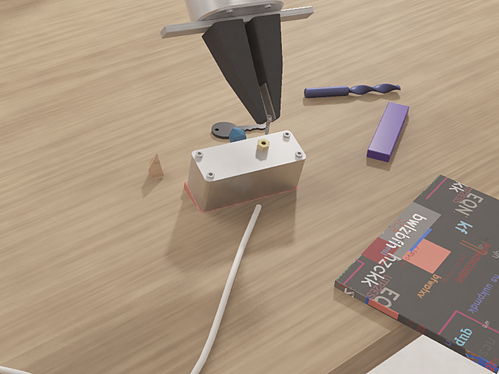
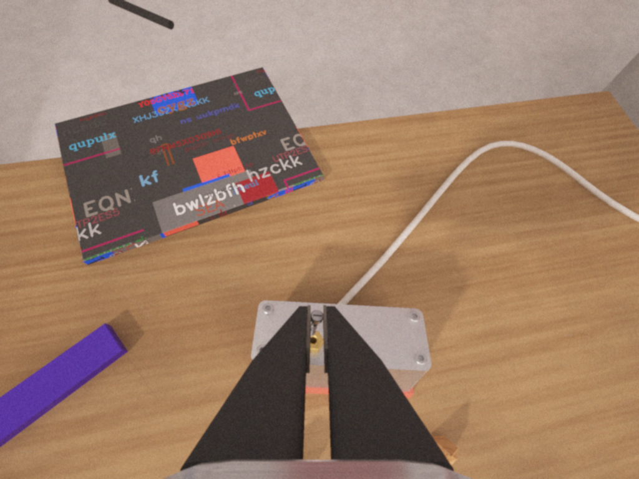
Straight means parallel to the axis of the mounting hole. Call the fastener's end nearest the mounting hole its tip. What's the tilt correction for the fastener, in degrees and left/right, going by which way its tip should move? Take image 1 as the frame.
4.0° left

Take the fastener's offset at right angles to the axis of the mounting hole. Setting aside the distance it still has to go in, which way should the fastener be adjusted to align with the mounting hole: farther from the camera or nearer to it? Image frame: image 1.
Nearer

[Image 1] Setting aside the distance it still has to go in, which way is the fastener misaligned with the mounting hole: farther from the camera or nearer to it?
Farther

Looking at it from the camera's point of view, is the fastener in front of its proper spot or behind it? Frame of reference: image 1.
behind

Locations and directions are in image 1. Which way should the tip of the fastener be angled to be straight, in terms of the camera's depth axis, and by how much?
Toward the camera, 2.5°

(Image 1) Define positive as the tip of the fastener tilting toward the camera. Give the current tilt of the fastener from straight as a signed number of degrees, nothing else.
-2.5
